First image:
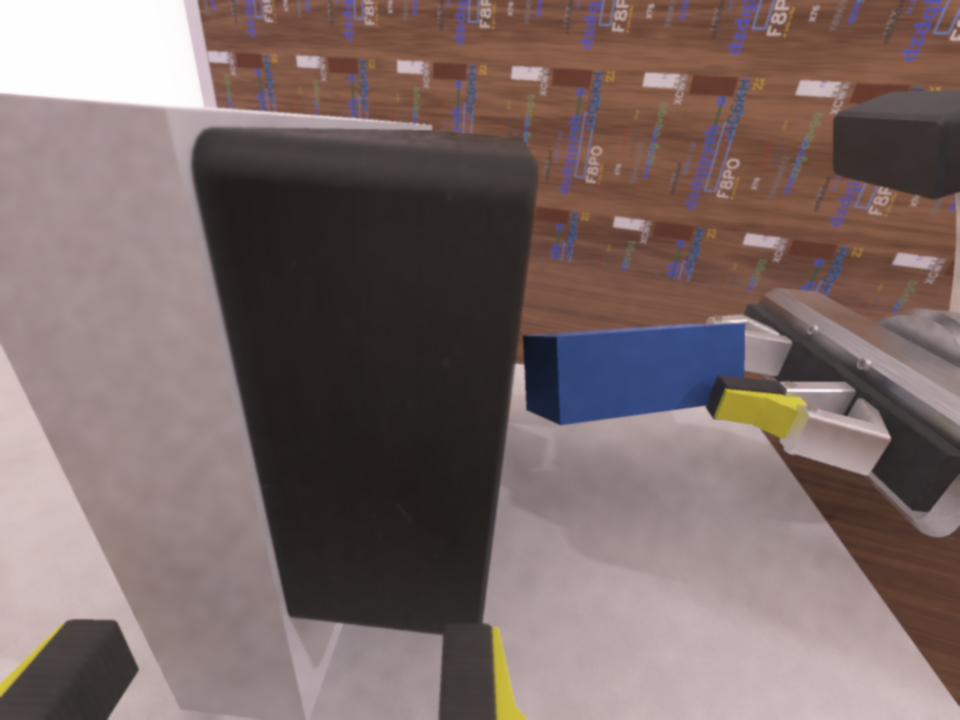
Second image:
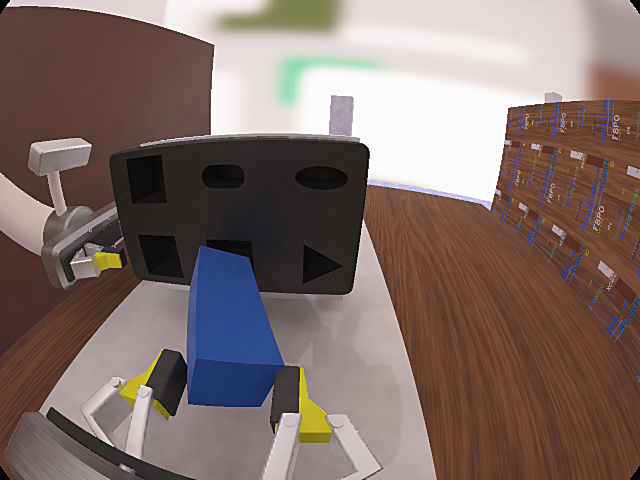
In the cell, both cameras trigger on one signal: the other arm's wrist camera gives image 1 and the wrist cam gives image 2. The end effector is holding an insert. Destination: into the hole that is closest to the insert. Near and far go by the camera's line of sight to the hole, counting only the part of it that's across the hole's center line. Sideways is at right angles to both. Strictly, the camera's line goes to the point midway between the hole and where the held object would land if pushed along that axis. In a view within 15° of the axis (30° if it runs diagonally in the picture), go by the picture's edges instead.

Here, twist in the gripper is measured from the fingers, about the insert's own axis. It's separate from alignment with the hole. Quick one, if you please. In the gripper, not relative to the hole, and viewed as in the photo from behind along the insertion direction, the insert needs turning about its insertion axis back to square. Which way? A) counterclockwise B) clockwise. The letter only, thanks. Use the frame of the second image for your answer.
A

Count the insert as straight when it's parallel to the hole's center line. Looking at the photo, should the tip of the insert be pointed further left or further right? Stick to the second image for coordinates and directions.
It should be pointed further right.

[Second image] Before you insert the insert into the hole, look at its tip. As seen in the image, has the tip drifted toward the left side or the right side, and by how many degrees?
The left side, 17 degrees

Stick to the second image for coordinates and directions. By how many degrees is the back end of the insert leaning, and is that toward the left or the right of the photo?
17°, toward the right.

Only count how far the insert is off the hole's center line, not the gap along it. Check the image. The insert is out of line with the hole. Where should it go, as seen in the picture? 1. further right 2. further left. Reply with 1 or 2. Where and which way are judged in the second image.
1

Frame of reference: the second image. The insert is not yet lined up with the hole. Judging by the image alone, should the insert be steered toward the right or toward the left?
Toward the right

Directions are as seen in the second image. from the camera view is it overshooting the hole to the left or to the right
to the left

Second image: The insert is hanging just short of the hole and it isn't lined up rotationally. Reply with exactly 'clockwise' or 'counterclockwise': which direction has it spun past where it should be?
clockwise

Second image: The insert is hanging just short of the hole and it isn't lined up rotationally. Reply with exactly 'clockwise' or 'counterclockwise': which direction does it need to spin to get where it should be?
counterclockwise
